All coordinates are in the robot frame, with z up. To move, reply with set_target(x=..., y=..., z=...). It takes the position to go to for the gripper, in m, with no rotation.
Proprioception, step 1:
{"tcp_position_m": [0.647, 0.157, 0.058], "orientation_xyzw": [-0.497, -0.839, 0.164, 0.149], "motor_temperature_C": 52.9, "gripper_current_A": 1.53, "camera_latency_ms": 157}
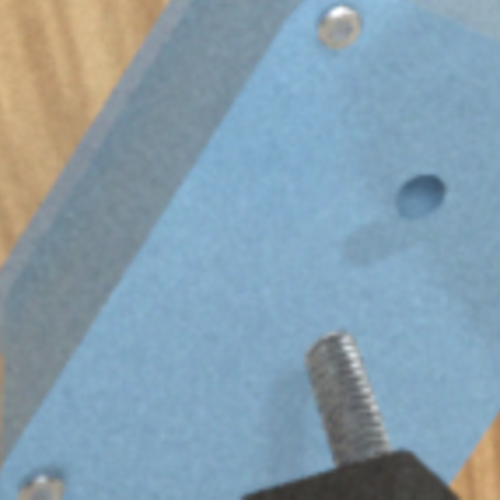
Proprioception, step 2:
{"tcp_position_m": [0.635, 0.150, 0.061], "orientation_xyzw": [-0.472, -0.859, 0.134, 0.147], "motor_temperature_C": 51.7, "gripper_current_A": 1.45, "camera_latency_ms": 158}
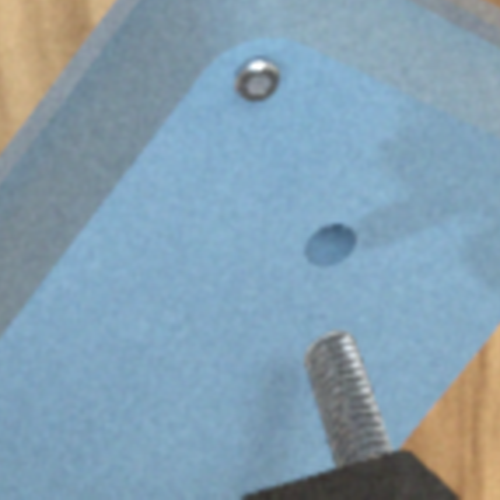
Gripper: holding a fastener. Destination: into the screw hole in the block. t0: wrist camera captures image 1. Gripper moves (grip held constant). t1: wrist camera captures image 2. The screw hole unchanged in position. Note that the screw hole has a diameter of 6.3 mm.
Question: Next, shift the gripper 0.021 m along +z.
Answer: set_target(x=0.635, y=0.150, z=0.082)
